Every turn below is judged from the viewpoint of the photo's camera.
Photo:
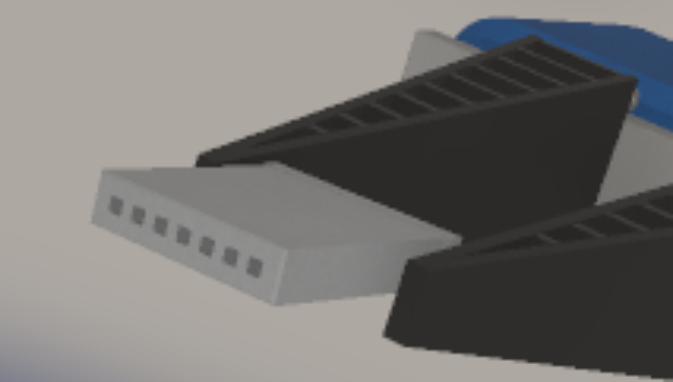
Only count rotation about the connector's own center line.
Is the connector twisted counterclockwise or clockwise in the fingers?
counterclockwise
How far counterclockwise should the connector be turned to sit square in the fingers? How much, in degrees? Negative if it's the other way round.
-4
